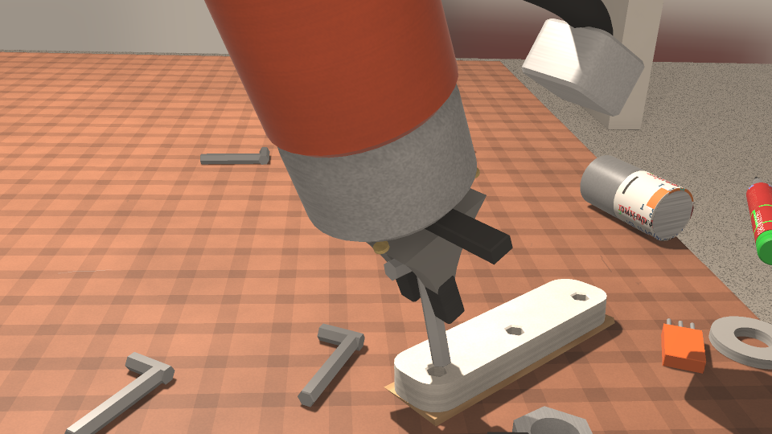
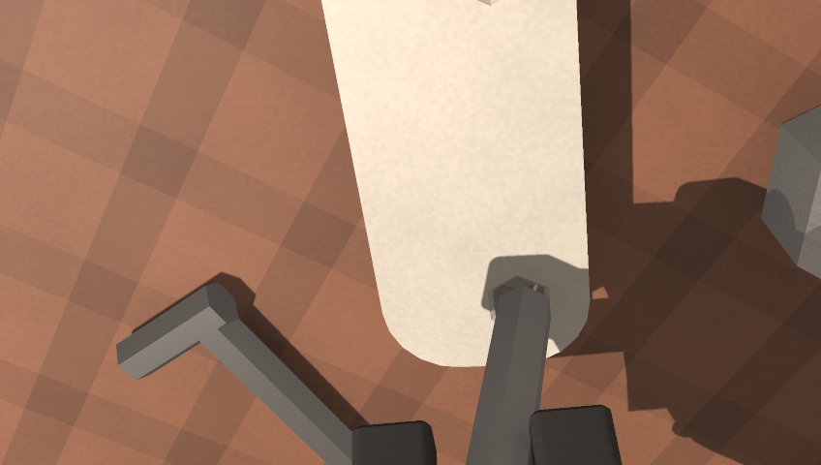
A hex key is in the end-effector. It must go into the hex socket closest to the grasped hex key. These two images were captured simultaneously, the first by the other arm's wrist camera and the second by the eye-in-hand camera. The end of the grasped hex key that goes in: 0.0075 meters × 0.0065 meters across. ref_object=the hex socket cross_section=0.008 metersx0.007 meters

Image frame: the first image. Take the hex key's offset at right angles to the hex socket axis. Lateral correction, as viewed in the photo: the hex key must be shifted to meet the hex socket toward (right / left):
Left
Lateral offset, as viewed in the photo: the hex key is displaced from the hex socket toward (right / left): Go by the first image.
Right
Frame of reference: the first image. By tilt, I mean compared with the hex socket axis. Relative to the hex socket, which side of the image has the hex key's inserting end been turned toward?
Right
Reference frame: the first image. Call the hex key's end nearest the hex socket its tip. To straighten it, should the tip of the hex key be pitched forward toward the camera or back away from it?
The tip should be pitched back away from the camera.
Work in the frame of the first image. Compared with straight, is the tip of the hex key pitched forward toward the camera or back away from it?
The tip is pitched forward toward the camera.
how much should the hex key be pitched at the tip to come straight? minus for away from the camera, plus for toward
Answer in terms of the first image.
-2.3°
